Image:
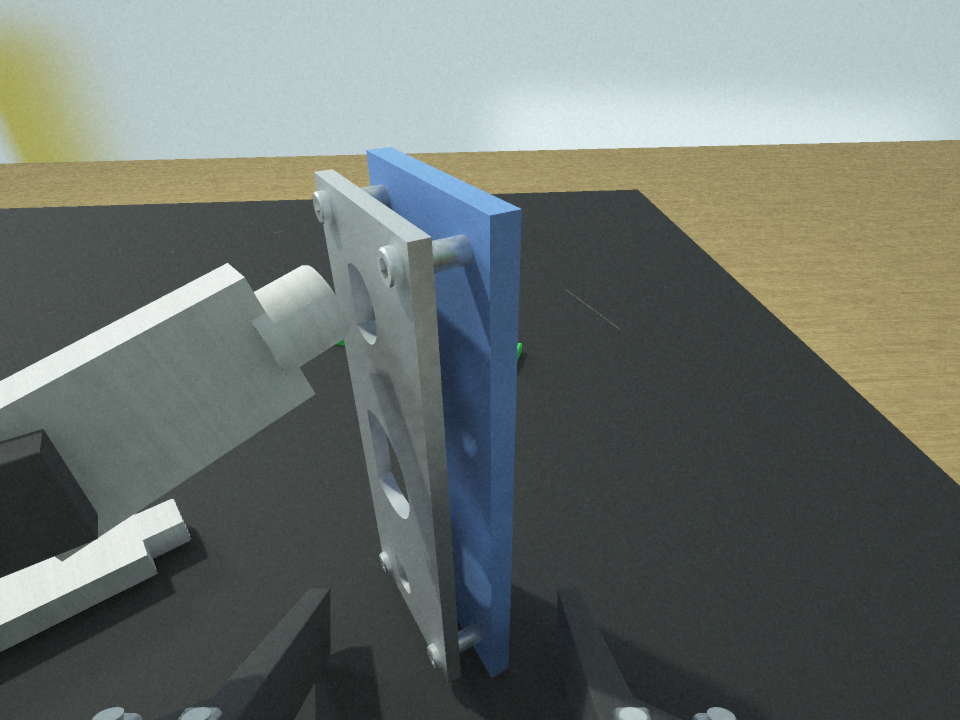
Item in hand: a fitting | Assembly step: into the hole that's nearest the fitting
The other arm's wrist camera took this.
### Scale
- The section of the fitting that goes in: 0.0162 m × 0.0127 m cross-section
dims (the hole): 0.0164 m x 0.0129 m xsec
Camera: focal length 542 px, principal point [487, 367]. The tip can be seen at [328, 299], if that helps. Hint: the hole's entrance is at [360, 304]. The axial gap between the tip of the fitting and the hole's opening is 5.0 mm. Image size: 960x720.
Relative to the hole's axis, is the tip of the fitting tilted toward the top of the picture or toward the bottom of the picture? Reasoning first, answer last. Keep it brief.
Tip at [328, 299]
50 mm back along its center line: [68, 453]
If it were straight, that would be at [21, 374]
The difference has a component of 88.9 px toward the bottom of the picture
At about 6.25 px/mm, that's 88.9 / 6.25 = 14.2 mm
Its rear end leans asin(14.2 / 50) = 16° that way, so its tip points toward the top of the picture
Final answer: up

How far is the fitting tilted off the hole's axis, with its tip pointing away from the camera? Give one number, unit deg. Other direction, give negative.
1

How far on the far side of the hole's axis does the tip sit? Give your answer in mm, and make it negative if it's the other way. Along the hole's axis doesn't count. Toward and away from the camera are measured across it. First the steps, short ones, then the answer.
Tip at [328, 299], hole at [360, 304]
Gap along the axis ≈ 5.0 mm
Pushed straight in, it lands at [352, 294]
Its miss has a component of 5.1 px further from the camera
Scale that way ≈ 1.25 px/mm
Offset = 5.1 / 1.25 = 4.1 mm
Final answer: 4.1

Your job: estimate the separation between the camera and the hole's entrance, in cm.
11.0 cm

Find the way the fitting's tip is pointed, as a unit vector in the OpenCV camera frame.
[0.74, -0.55, 0.38]
